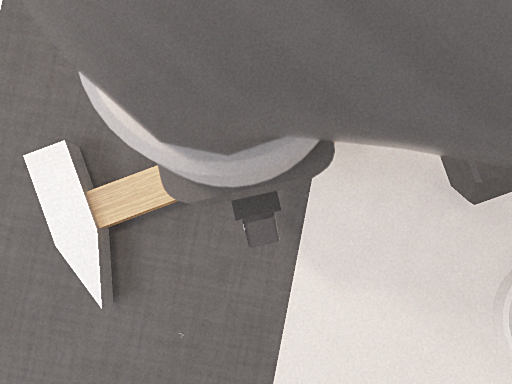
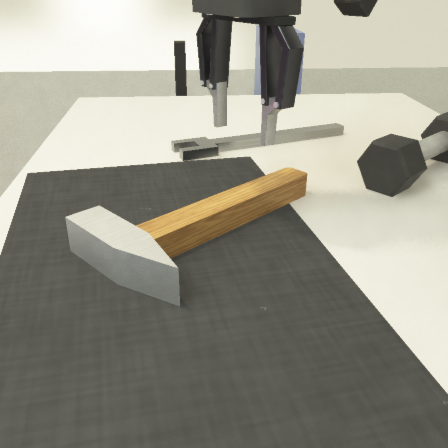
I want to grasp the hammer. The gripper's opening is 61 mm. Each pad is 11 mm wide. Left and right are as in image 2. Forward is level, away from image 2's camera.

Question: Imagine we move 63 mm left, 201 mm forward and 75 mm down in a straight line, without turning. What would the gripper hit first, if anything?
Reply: The wrench
